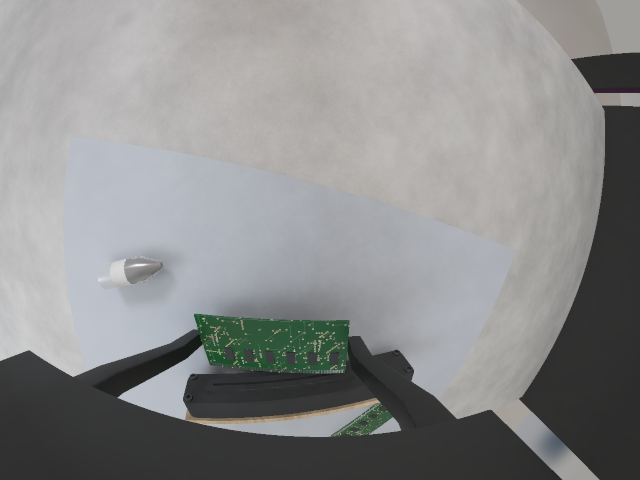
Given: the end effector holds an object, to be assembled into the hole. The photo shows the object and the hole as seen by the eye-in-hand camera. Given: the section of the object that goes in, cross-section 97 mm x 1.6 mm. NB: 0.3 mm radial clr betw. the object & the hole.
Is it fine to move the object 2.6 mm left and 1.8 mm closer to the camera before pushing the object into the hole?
Not yet. That move goes the wrong way. Swing the object's rear end 3° farther from the camera, pivoting on its leading end. Roll it 12° counterclockwise, as seen from its rear end. Shift the object 2.6 mm right and 1.8 mm closer to the camera. Then slide it straight in.

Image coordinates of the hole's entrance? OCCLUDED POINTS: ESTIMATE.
(279, 380)

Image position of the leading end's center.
(274, 371)

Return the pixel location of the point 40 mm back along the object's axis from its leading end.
(268, 328)

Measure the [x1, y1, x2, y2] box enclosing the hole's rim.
[215, 370, 343, 385]

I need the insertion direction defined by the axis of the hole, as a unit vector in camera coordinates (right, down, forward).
[0.00, 0.96, 0.28]

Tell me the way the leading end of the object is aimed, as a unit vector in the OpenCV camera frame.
[0.00, 0.94, 0.33]

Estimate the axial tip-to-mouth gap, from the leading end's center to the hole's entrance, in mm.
8.6 mm

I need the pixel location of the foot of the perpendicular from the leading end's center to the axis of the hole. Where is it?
(278, 372)

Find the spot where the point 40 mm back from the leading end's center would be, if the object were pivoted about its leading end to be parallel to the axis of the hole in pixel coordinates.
(268, 326)

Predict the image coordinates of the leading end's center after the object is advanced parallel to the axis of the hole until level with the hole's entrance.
(276, 379)
